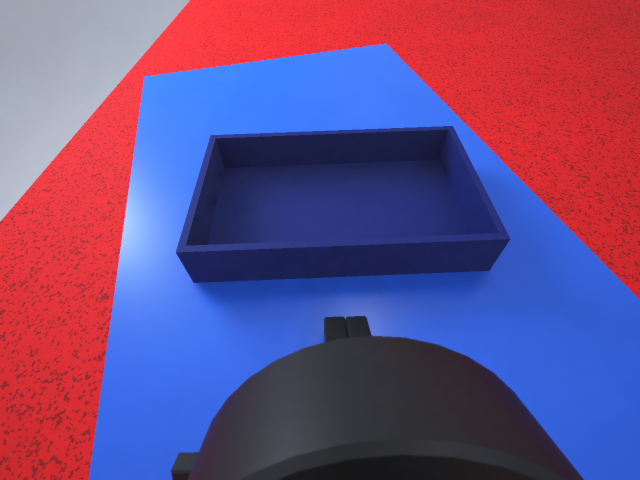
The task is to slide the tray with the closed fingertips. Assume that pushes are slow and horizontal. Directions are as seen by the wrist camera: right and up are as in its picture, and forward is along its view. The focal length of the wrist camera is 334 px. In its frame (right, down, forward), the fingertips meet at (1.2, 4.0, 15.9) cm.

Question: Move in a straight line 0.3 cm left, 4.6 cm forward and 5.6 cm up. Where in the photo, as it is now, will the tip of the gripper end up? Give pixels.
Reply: (335, 213)

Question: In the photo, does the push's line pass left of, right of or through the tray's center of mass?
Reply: Through it

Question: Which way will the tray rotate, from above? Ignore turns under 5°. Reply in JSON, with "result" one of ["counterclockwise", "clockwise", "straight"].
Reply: {"result": "straight"}
